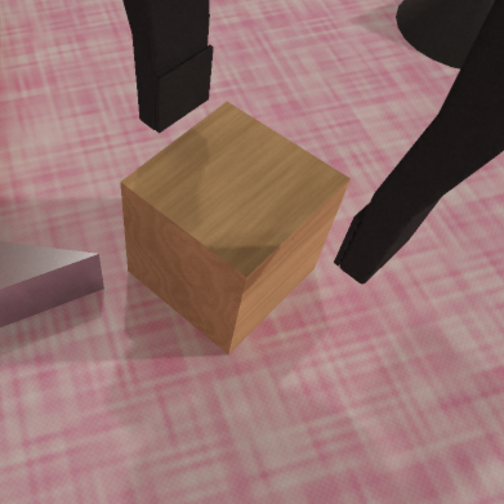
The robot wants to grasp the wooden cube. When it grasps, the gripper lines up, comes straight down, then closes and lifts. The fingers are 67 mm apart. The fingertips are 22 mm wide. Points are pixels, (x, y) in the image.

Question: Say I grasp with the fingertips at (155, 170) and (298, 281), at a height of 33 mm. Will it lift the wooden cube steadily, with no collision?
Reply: Yes.
